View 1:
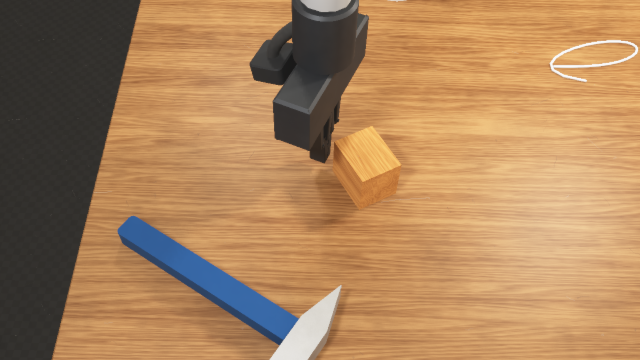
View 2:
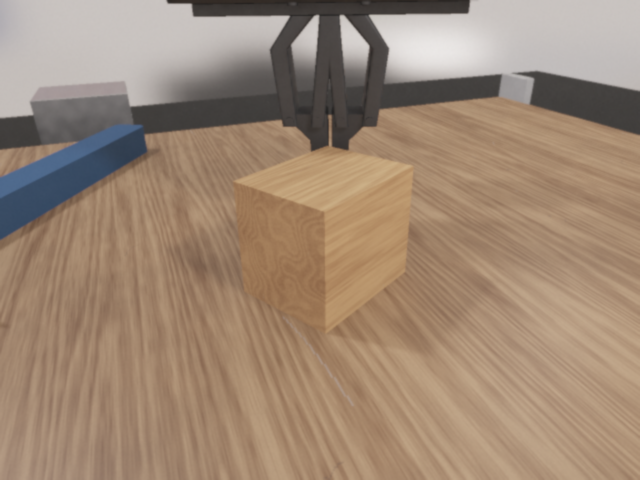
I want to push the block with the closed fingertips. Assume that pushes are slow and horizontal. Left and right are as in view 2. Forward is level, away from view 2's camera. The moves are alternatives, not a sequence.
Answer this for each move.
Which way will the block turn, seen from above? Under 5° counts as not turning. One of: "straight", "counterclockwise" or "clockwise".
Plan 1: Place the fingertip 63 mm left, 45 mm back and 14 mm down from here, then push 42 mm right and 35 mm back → counterclockwise
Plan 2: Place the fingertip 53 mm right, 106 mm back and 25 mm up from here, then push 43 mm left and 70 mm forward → counterclockwise
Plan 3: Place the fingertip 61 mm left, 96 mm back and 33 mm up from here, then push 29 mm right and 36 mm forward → clockwise
